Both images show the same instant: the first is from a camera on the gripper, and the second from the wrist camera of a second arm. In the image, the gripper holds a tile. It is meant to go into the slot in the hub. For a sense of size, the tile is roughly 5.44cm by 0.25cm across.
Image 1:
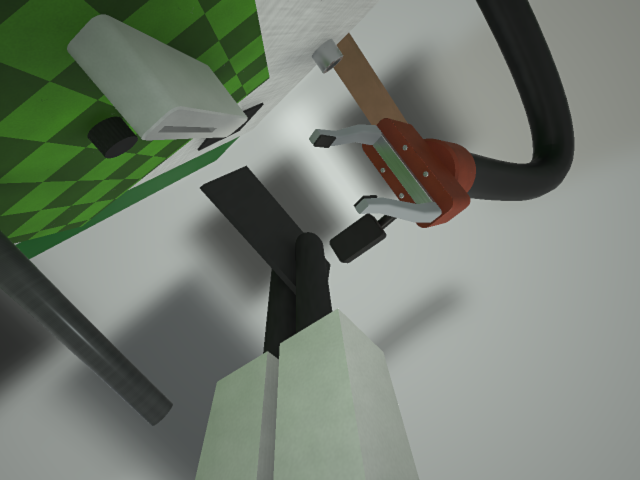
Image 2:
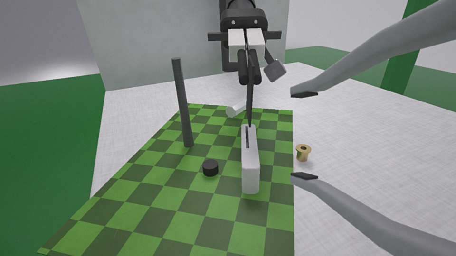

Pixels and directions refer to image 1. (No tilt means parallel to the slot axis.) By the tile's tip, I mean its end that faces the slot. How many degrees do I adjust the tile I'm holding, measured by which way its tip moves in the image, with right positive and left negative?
2°
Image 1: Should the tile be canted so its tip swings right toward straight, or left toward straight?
Right
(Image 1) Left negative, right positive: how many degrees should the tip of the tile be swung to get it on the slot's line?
2°
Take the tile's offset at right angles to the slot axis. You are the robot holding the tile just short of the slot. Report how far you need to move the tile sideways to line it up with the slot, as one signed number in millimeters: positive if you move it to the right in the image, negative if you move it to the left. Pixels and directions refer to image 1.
+0.8 mm
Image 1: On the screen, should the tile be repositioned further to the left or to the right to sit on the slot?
It should be repositioned further to the right.
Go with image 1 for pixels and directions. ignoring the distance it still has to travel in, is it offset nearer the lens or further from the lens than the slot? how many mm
nearer the lens, 6.8 mm
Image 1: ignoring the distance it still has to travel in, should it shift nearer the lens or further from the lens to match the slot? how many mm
further from the lens, 6.8 mm
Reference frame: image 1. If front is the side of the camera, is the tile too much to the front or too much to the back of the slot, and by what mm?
Too much to the front, 6.8 mm.
